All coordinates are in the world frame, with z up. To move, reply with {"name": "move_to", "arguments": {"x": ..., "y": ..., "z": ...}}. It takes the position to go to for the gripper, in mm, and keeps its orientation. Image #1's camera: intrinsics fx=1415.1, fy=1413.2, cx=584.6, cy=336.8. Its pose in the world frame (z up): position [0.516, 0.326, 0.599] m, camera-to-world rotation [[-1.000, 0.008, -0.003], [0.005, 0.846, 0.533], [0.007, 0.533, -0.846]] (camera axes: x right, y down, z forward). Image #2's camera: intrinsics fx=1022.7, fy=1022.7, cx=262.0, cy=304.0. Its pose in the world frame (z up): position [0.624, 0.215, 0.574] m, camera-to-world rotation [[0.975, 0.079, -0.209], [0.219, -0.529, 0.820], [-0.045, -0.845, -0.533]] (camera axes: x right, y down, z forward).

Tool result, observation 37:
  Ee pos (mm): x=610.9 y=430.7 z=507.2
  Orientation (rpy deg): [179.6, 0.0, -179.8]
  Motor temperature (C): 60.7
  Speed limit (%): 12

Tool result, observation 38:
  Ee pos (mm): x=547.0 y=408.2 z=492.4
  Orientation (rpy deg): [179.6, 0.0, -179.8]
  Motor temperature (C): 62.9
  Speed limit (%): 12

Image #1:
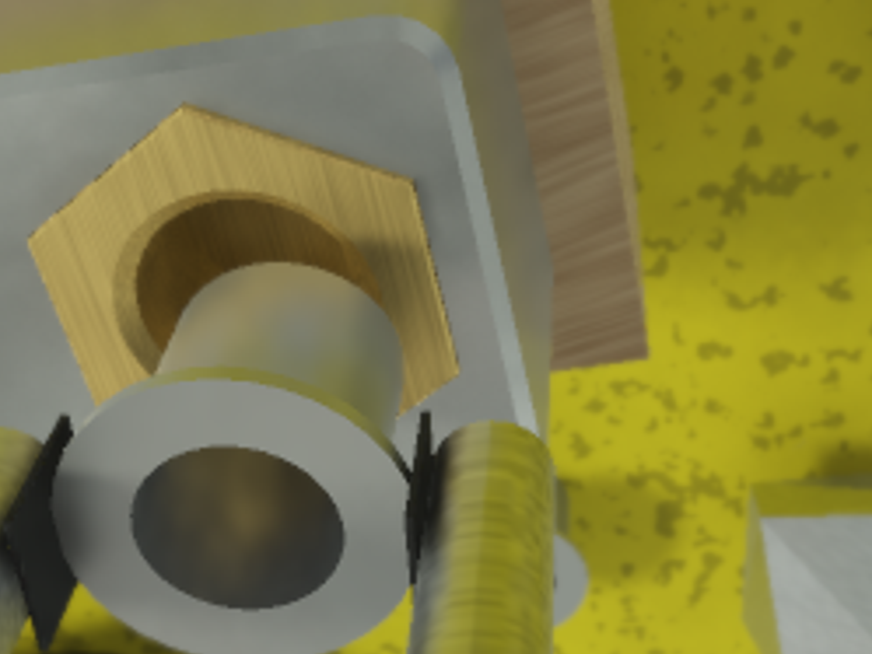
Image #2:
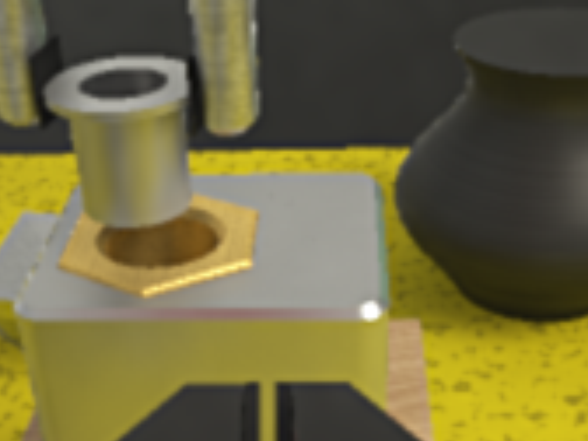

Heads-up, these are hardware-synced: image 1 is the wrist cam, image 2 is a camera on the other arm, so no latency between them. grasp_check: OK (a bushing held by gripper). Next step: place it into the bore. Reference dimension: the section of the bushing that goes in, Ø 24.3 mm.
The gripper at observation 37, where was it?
x=610.9 y=430.7 z=507.2
